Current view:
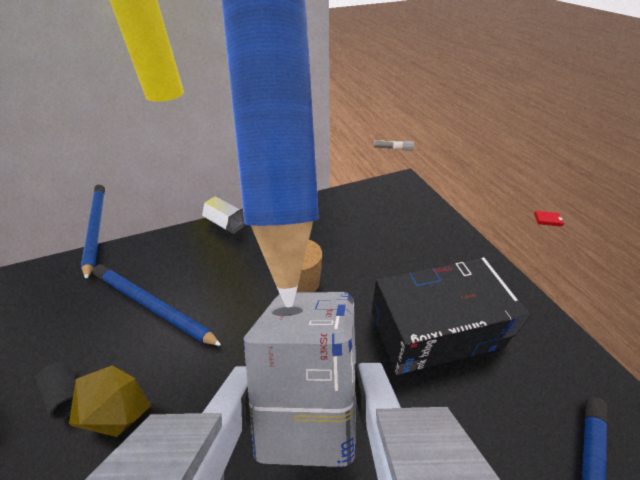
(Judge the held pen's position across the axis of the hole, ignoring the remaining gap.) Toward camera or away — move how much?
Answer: 83.8 mm away from the camera.
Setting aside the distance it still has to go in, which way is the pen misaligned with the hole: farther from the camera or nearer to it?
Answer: Nearer
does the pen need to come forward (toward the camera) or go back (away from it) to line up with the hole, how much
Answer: back, 83.8 mm
